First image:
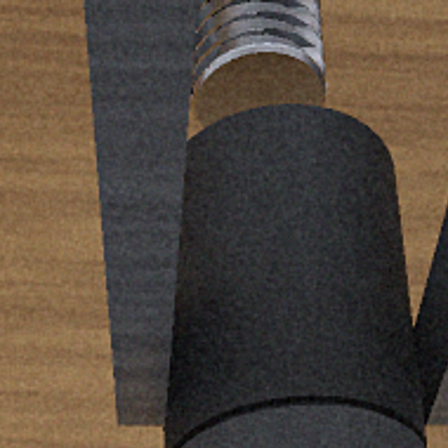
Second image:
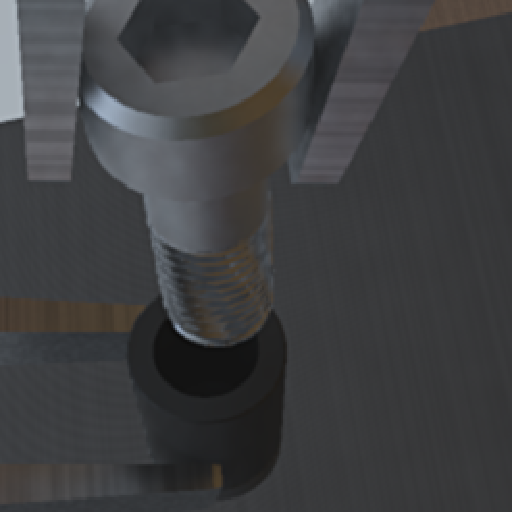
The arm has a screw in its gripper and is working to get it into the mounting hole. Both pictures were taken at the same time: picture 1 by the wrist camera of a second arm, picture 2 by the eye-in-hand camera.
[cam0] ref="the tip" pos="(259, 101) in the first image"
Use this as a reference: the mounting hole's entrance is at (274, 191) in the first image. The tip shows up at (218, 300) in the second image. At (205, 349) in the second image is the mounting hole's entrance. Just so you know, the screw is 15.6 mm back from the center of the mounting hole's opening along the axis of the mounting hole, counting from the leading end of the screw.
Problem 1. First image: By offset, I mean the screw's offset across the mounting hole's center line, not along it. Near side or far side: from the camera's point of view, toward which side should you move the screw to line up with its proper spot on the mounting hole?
Near side
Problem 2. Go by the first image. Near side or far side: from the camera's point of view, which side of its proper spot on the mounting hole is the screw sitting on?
Far side
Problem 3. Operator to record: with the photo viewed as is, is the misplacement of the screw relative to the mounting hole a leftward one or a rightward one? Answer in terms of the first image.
Leftward
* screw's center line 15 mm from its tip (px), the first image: (253, 4)
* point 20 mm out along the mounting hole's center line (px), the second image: (200, 292)
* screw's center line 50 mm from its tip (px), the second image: (195, 95)
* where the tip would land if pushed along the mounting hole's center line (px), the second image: (221, 344)
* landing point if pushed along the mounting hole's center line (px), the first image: (266, 208)
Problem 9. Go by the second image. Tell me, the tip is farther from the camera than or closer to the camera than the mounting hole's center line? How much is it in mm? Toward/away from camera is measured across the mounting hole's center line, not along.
farther, 1 mm
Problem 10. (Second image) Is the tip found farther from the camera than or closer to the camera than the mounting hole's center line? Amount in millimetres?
farther, 1 mm
